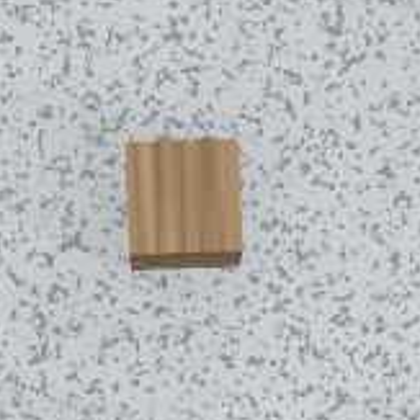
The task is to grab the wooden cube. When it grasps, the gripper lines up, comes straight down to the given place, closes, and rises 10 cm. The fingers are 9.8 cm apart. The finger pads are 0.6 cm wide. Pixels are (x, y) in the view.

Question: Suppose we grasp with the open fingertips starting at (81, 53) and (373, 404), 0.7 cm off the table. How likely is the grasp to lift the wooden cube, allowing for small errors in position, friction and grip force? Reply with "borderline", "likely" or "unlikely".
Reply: borderline
